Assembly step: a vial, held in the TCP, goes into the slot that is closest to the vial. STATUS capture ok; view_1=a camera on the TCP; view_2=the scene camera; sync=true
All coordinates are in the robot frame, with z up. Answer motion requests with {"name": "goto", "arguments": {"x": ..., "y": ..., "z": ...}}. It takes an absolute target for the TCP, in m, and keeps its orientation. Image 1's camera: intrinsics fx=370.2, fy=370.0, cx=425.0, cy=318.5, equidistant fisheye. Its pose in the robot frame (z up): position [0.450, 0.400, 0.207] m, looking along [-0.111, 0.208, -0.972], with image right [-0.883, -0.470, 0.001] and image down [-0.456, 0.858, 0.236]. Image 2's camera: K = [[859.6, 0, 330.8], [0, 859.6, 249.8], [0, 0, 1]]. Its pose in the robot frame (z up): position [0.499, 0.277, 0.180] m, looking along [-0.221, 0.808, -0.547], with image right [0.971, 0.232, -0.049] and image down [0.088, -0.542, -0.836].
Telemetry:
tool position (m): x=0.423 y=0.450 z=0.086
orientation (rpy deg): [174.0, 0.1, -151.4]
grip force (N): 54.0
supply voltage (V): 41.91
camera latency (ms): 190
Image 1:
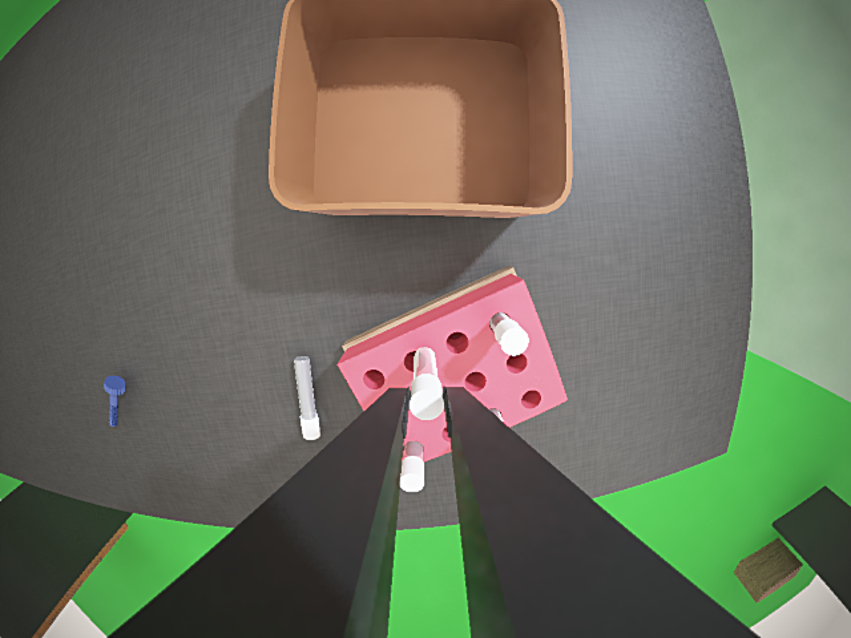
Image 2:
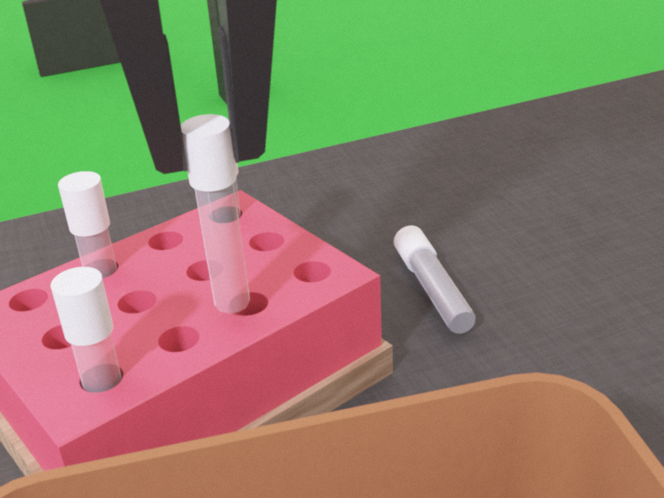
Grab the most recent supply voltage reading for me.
41.91 V

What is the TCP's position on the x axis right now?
0.423

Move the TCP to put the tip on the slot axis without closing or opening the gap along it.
{"name": "goto", "arguments": {"x": 0.425, "y": 0.456, "z": 0.086}}

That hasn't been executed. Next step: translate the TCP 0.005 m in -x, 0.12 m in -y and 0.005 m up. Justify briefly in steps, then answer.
Now at x=0.423 y=0.450 z=0.086
Move by x=-0.005 y=-0.120 z=0.005
x: 0.423 - 0.005 = 0.418
y: 0.450 - 0.120 = 0.330
z: 0.086 + 0.005 = 0.091
Final answer: {"name": "goto", "arguments": {"x": 0.418, "y": 0.330, "z": 0.091}}
